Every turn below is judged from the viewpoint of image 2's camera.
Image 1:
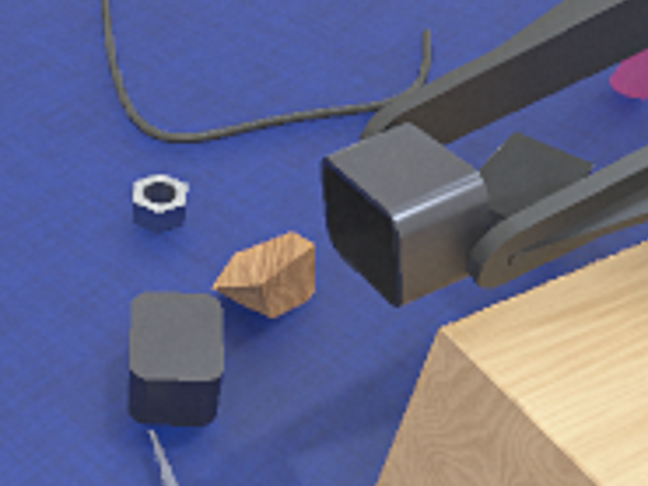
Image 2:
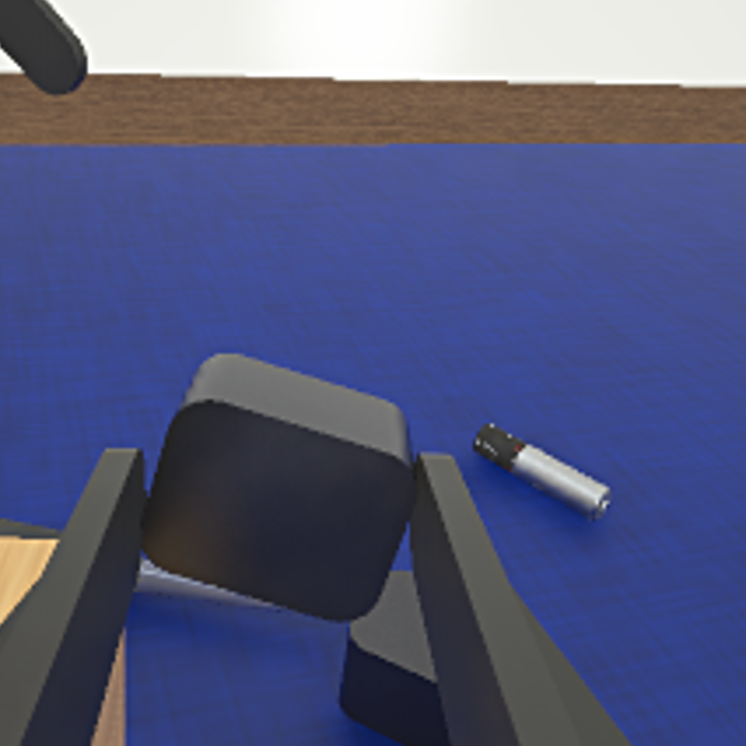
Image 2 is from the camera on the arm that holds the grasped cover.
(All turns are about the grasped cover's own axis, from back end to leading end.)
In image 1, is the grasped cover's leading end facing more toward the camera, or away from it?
Toward
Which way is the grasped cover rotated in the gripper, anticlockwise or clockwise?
Clockwise
